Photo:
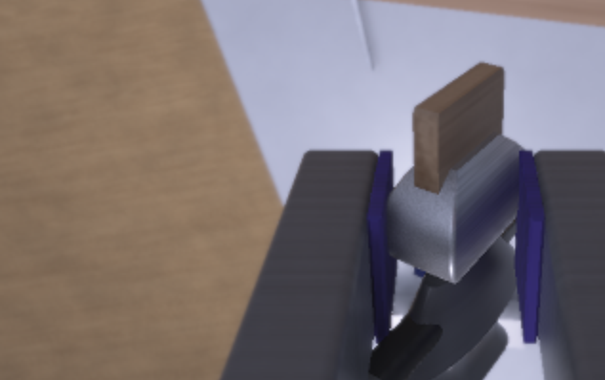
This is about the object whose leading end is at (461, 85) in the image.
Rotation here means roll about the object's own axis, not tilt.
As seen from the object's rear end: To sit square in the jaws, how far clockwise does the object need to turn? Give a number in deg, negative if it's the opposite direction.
31.4
